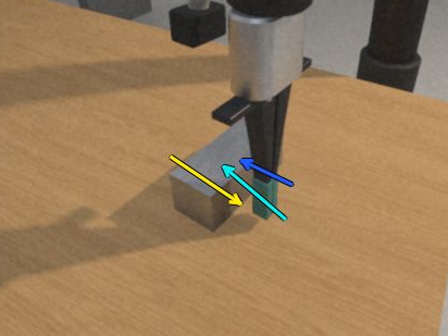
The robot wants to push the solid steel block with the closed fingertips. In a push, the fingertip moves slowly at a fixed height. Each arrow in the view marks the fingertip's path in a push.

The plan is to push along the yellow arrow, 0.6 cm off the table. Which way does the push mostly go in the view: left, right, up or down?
right

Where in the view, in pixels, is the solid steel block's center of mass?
(231, 168)

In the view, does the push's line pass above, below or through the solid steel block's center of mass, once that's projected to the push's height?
Below it

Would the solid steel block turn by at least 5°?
Yes.
